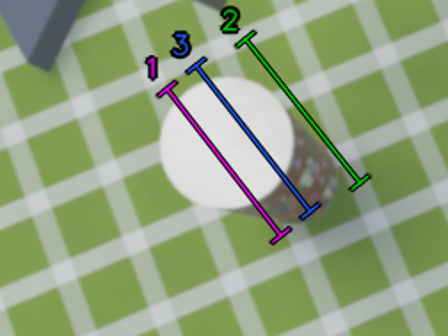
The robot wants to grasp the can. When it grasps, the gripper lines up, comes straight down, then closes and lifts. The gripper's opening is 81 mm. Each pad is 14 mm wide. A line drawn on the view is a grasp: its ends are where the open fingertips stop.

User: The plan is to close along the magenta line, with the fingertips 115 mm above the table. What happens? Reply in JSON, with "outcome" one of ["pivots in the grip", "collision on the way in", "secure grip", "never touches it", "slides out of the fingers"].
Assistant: {"outcome": "secure grip"}
